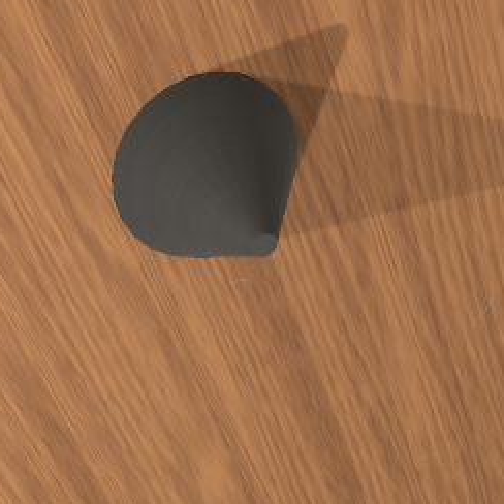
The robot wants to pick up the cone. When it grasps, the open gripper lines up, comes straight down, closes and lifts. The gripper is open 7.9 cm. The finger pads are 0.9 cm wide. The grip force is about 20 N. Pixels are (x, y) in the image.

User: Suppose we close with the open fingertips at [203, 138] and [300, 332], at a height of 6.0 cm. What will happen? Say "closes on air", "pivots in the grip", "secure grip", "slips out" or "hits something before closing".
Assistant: secure grip
